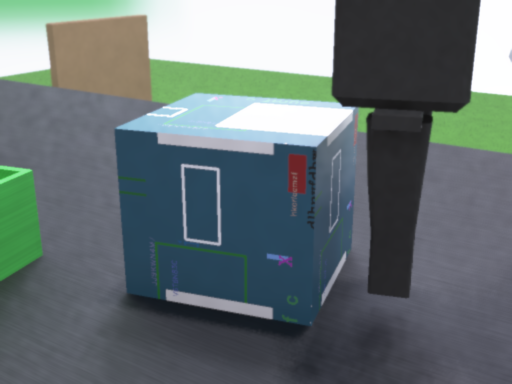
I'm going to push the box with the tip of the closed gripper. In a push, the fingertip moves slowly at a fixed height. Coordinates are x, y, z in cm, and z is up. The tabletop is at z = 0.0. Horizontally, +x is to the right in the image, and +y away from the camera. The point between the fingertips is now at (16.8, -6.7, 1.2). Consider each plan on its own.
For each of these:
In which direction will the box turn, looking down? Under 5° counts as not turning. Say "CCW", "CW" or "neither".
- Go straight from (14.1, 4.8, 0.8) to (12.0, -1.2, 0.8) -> CW
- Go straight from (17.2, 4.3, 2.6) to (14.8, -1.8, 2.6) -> CW
